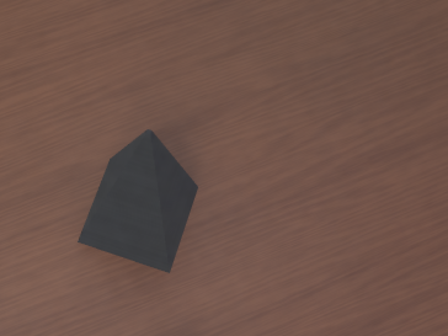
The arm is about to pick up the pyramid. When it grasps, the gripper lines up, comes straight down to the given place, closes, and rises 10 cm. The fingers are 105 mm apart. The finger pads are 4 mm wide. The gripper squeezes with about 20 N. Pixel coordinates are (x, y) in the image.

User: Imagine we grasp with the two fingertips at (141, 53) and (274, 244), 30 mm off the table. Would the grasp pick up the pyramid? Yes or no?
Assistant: No
